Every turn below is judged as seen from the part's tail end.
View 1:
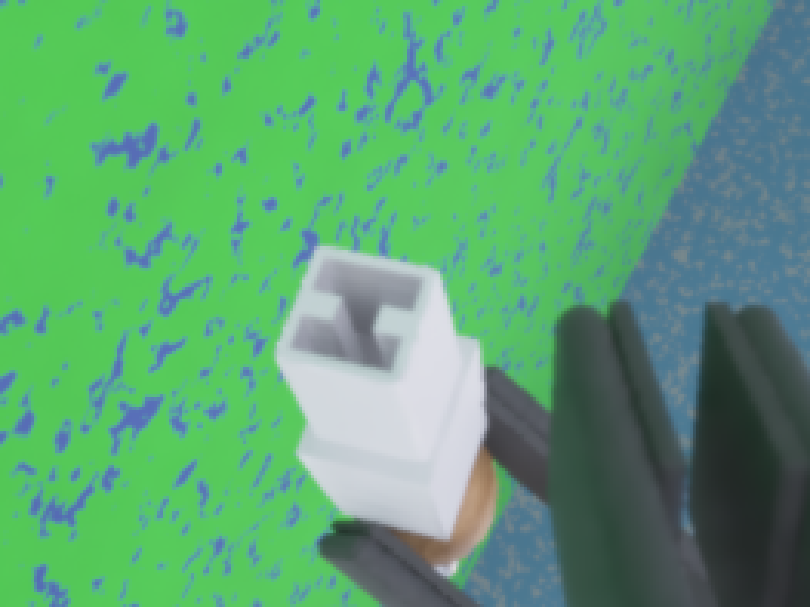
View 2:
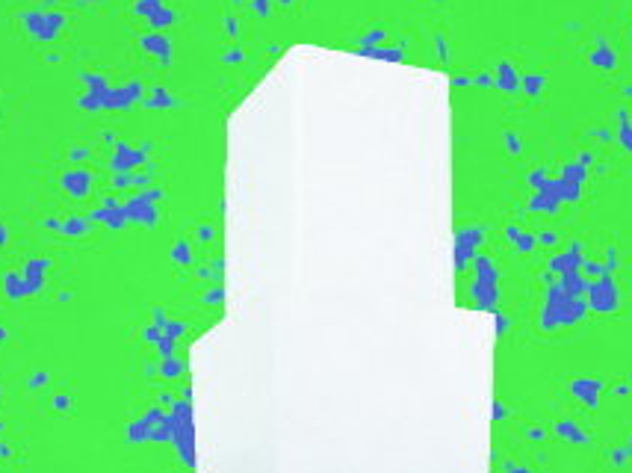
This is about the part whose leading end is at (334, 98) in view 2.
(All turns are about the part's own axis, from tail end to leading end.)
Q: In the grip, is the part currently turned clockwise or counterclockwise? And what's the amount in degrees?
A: Clockwise, 18°
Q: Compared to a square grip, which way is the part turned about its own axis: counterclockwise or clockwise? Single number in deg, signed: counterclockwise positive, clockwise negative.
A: -18
